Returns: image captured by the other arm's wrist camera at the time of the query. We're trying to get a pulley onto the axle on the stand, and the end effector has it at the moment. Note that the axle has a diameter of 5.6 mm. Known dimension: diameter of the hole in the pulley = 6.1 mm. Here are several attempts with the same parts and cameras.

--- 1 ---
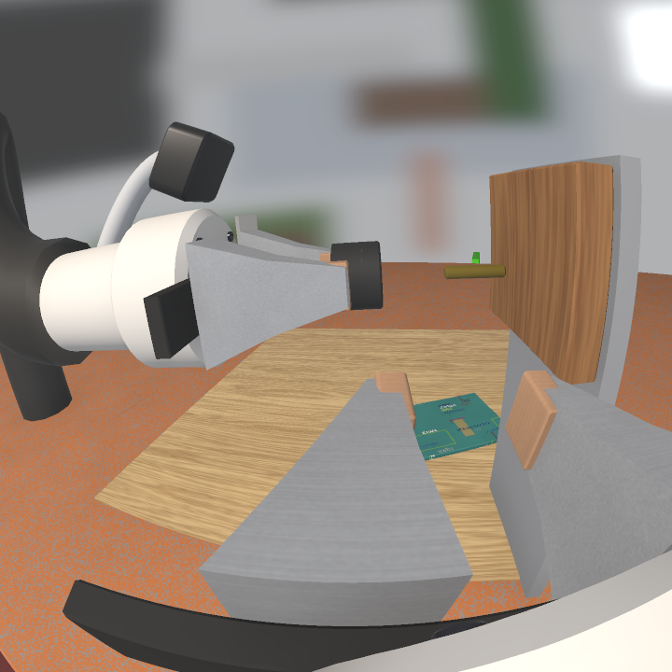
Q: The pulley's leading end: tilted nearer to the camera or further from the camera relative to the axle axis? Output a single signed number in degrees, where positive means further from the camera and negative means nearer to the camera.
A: 0.0
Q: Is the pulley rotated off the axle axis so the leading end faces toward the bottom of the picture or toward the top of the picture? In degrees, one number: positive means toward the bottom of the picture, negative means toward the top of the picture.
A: 0.0
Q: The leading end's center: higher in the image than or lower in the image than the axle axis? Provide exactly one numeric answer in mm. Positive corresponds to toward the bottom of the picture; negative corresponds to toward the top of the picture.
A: -0.3
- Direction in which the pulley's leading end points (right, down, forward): [1.00, -0.05, -0.08]

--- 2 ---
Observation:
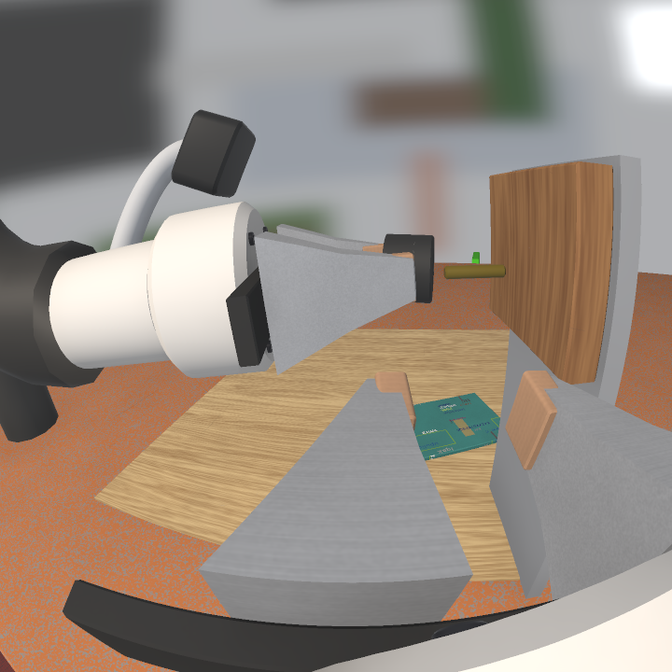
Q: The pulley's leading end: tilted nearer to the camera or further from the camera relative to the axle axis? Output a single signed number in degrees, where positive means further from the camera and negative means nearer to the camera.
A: -10.5
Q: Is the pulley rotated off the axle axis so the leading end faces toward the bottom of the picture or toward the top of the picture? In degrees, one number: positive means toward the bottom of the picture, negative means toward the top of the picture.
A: 5.0
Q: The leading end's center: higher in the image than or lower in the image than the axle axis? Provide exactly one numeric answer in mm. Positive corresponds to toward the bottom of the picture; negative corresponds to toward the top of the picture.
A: -1.5
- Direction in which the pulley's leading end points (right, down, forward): [0.97, 0.06, -0.25]

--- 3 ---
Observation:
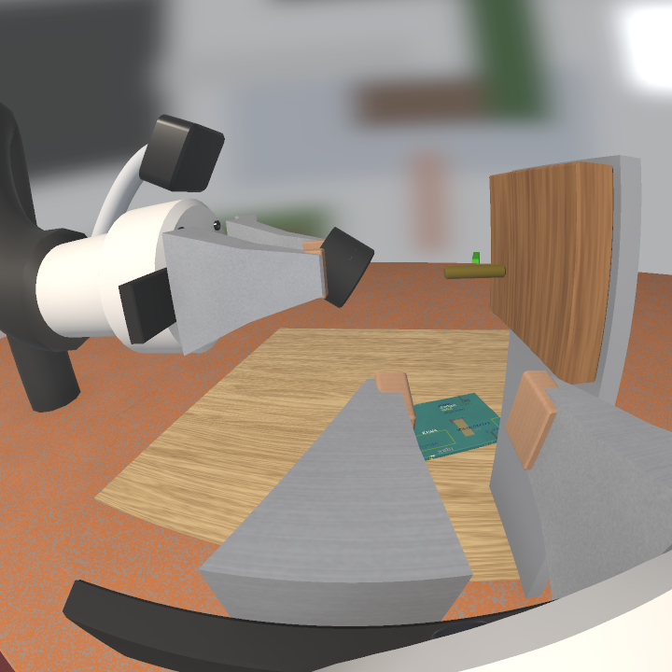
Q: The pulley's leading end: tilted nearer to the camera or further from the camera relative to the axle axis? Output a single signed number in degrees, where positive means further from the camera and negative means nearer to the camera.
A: 6.6
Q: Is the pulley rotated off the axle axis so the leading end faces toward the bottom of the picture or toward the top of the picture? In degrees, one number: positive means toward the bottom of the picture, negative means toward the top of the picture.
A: 34.3
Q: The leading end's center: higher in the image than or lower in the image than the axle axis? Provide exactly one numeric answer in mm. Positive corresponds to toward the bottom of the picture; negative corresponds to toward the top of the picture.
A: 1.3
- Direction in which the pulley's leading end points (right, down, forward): [0.86, 0.51, 0.10]

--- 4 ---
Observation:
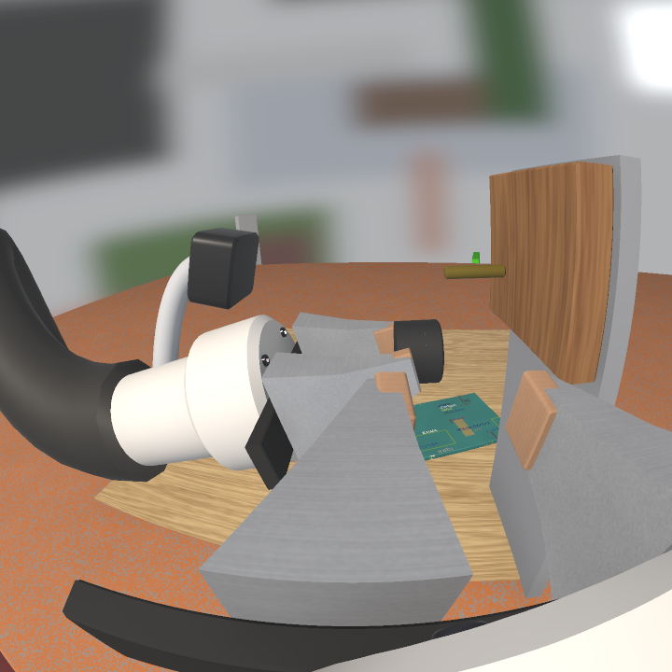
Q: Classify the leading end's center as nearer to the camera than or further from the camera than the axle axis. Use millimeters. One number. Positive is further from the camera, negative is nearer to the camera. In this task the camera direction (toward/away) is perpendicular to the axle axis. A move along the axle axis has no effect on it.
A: 11.5
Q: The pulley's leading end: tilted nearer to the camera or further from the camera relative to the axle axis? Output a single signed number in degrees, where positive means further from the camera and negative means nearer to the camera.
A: 0.2
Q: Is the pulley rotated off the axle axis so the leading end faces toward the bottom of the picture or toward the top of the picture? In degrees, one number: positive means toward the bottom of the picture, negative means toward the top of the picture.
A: 0.1
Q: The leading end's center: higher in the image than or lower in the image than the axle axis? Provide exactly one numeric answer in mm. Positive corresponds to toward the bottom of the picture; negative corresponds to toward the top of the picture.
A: 33.1
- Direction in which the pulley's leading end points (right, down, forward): [1.00, -0.05, -0.07]

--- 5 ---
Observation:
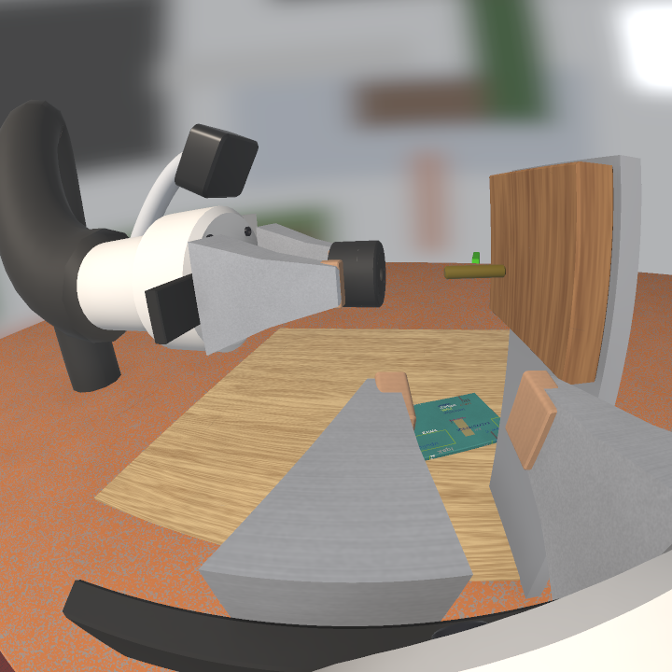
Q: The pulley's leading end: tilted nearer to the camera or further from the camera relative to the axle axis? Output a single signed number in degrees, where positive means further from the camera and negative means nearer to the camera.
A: -10.4
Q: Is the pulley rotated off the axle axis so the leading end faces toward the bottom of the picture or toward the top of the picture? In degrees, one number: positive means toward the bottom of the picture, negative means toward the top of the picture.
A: 2.3
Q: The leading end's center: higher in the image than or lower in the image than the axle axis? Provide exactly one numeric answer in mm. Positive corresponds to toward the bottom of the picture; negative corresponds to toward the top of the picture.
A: -0.7
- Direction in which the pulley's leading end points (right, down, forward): [0.97, 0.02, -0.25]

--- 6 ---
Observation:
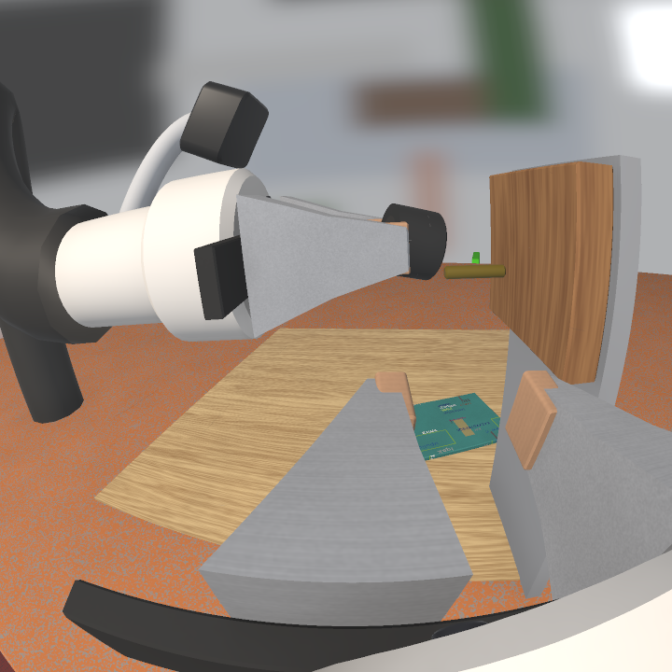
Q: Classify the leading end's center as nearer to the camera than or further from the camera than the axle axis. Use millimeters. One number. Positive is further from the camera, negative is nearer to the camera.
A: -1.6
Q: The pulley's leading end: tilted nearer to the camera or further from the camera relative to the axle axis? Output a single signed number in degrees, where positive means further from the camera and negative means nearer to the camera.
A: 15.7
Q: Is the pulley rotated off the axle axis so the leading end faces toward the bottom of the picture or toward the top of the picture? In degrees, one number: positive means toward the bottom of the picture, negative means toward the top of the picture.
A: 11.0
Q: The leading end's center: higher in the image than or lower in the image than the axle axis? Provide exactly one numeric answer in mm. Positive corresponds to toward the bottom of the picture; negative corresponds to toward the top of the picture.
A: -10.9
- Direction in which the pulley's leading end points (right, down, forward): [0.97, 0.10, 0.22]

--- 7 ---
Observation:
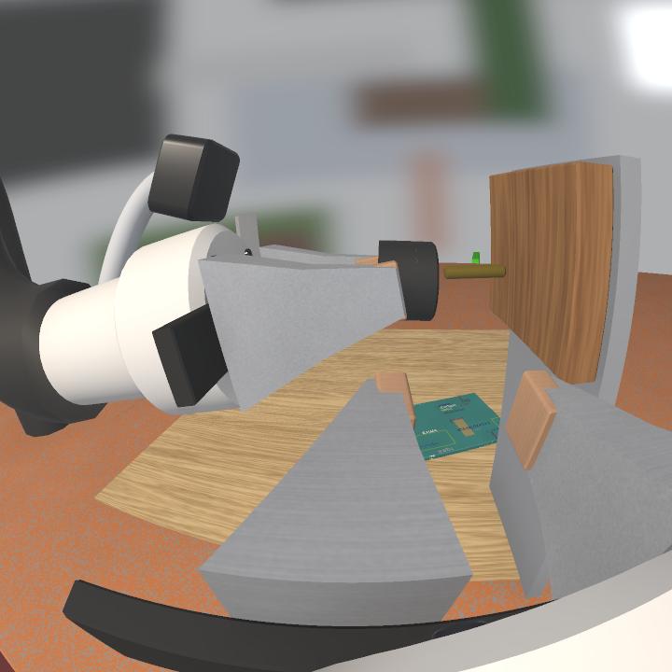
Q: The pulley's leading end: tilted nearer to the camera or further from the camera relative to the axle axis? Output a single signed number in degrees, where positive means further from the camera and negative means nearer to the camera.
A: 0.6
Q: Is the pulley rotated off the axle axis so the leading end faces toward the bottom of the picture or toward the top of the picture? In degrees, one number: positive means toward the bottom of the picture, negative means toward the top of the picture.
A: 4.2
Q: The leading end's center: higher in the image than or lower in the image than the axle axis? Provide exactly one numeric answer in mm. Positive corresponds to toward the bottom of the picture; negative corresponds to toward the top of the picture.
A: 3.2
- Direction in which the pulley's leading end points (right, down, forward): [1.00, 0.02, -0.06]

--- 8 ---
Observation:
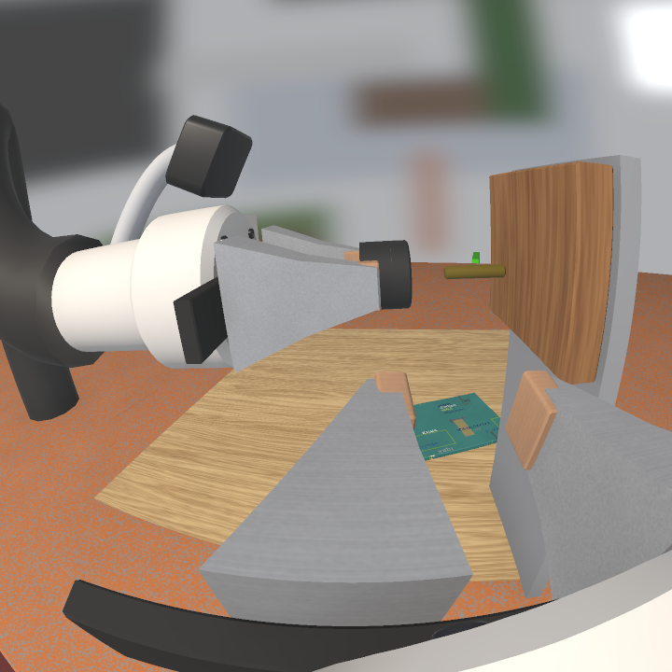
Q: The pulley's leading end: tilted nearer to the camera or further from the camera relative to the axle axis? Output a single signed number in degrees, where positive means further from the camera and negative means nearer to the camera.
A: 0.0
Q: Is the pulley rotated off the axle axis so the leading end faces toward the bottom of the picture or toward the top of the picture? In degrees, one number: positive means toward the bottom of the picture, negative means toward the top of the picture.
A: 0.0
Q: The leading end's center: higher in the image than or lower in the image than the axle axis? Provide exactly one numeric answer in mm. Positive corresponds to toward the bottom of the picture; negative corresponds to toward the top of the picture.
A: 0.0
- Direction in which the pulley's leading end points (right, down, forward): [1.00, -0.05, -0.08]
